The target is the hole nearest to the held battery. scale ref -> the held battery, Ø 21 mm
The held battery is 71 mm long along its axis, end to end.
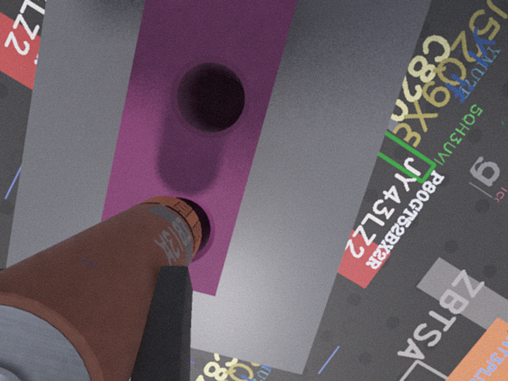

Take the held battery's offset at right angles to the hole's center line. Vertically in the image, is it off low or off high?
High
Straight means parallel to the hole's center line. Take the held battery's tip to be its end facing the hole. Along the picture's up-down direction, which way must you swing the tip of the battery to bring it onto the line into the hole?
Upward
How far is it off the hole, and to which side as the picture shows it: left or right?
1.3 mm to the right
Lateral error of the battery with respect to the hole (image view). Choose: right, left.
Right
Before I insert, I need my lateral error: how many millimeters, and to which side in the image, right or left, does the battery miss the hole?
1.3 mm, right
